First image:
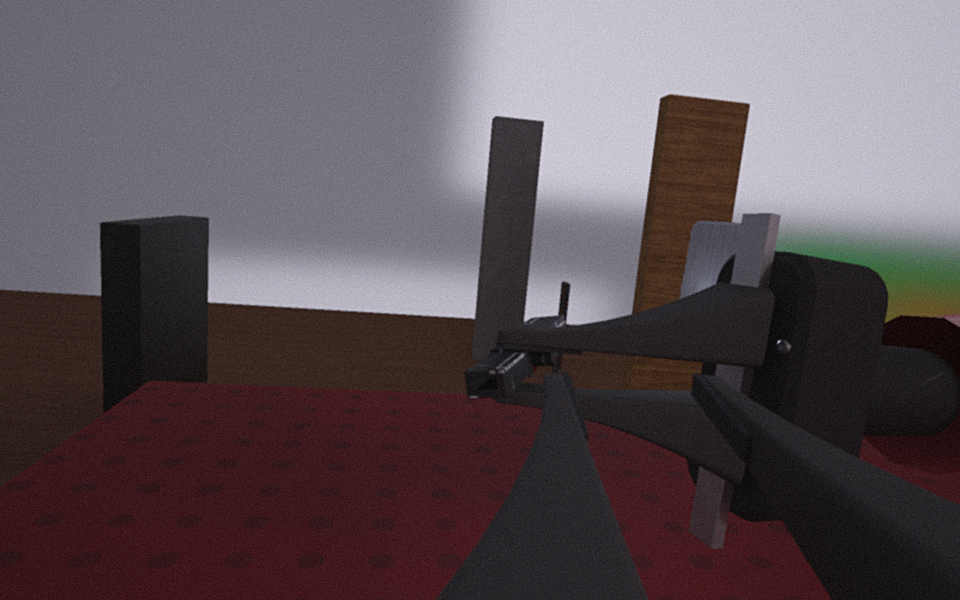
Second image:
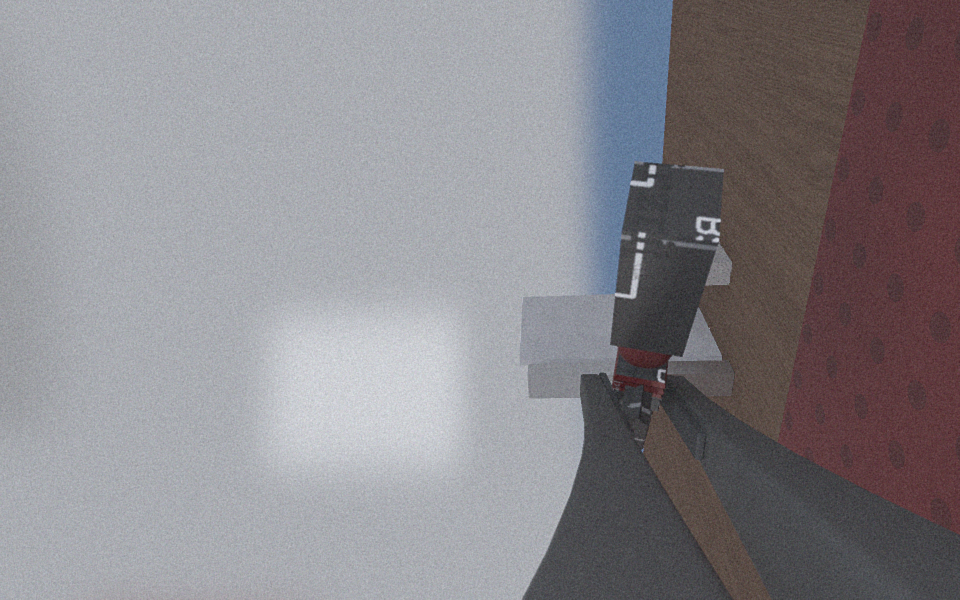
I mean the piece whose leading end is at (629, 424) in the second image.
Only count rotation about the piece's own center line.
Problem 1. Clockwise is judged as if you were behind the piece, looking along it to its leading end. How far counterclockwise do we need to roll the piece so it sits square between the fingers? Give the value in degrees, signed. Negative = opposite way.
14
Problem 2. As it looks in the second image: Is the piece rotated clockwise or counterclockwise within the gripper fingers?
clockwise
